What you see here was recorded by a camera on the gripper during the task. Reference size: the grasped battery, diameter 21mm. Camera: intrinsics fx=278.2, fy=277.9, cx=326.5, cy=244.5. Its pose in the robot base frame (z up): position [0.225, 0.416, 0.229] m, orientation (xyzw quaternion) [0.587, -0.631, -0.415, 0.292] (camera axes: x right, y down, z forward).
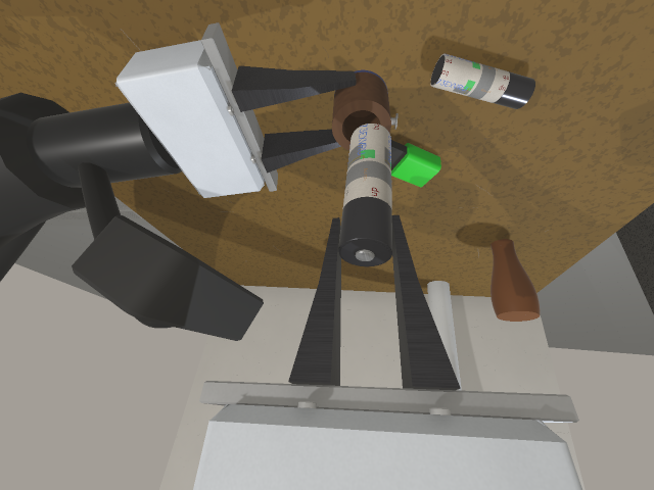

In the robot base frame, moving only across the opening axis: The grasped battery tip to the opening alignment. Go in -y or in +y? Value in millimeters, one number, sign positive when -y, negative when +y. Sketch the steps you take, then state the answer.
Move right ≈ -4.8 mm, along [0.00, -1.00, -0.07]
Move away from the camera ≈ 1.7 mm, along [-1.00, -0.01, 0.04]
y: -4.8 × -1.0 + 1.7 × -0.01 = 4.8 mm
=> -4.8

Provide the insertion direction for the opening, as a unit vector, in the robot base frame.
[-0.04, 0.07, -1.00]

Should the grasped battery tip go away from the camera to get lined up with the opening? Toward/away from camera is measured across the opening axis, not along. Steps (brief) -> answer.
Tip at (370, 141), opening at (361, 128)
Gap along the axis ≈ 13.9 mm
Pushed straight in, it lands at (369, 124)
Its miss has a component of 2.7 px towards the camera
Scale that way ≈ 1.59 px/mm
Offset = 2.7 / 1.59 = 1.7 mm
=> yes

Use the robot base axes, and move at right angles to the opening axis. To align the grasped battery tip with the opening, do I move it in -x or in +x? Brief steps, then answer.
Move right ≈ -4.8 mm, along [0.00, -1.00, -0.07]
Move away from the camera ≈ 1.7 mm, along [-1.00, -0.01, 0.04]
x: -4.8 × 0.0 + 1.7 × -1.0 = -1.7 mm
=> -x

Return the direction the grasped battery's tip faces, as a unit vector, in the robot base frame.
[-0.07, 0.01, -1.00]

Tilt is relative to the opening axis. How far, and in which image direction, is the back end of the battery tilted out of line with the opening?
3° to the left

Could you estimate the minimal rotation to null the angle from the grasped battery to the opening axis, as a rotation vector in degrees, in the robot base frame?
[3, -2, 0]

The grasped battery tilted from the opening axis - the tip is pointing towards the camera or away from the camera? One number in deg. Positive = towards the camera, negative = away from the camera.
-2

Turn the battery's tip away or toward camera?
toward

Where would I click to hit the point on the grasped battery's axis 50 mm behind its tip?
(366, 214)

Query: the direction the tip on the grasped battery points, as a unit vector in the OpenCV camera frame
[0.12, -0.83, 0.54]

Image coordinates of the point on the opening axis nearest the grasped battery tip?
(361, 144)

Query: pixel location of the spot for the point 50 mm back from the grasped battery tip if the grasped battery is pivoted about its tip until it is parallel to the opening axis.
(373, 216)

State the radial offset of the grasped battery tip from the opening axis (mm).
5.1 mm
